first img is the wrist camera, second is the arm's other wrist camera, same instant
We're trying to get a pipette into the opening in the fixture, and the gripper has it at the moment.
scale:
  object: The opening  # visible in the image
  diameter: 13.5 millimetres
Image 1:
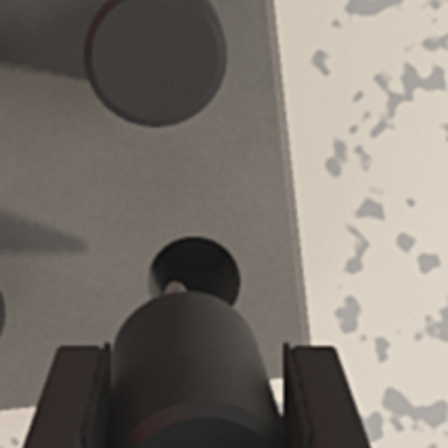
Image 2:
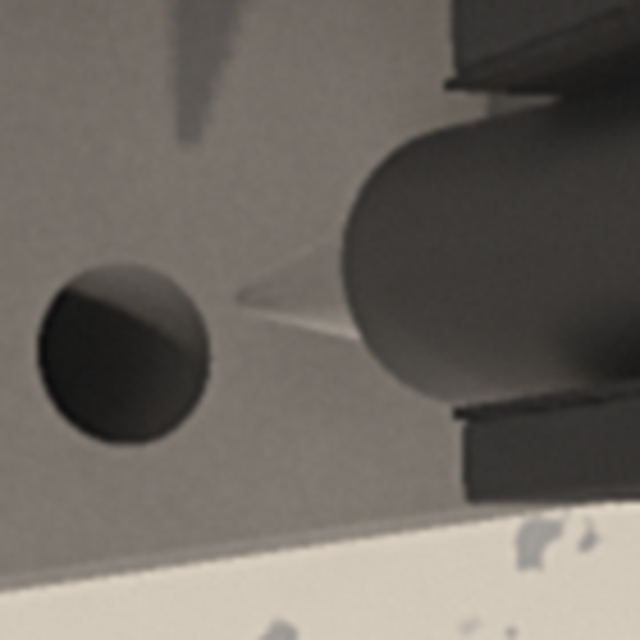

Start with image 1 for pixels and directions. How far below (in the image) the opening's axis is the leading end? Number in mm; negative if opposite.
-3.0
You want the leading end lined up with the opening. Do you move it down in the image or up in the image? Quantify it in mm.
3.0 mm down
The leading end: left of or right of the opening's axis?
Left
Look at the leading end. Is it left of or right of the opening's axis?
Left
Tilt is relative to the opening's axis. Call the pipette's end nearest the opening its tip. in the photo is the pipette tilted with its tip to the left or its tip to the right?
left
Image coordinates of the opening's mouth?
(194, 281)
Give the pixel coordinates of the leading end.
(175, 290)
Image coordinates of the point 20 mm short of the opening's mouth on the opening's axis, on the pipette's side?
(193, 318)
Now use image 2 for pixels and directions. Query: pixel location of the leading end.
(250, 297)
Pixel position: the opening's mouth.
(125, 354)
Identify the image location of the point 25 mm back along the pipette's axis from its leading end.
(406, 275)
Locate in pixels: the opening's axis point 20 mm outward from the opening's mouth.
(225, 328)
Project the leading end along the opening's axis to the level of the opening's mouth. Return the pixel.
(163, 321)
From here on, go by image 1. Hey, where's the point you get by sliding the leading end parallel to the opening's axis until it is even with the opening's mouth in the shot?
(176, 261)
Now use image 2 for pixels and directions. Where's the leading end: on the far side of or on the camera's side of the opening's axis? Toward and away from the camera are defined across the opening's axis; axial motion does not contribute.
Far side
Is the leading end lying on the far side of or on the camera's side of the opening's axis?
Far side
